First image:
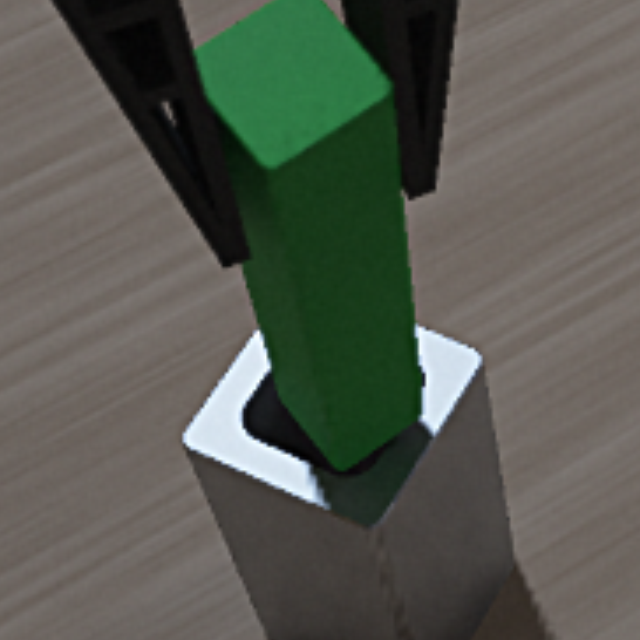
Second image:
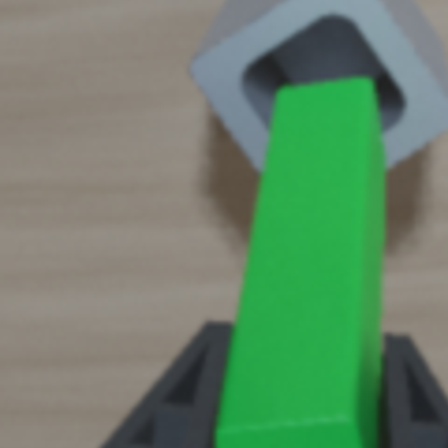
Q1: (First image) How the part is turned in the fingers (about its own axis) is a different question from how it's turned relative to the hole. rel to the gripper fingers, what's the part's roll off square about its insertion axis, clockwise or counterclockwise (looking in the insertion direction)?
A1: counterclockwise
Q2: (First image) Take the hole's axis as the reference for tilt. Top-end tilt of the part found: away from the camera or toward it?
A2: The top end is tilted 11.9° toward the camera.
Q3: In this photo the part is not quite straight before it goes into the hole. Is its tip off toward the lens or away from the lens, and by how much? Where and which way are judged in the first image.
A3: Away from the lens, 11.9°
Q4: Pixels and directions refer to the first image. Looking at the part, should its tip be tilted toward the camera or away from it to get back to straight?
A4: toward
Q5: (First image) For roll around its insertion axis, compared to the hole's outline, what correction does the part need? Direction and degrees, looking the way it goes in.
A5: Counterclockwise 24.4°
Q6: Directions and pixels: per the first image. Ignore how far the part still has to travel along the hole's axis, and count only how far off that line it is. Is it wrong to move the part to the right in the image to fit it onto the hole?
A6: Yes
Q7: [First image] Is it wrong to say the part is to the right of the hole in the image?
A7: No
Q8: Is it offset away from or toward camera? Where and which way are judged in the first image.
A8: Toward
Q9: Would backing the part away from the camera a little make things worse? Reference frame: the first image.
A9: No
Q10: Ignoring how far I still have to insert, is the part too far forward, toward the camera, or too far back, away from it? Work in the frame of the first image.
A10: It's too far forward.
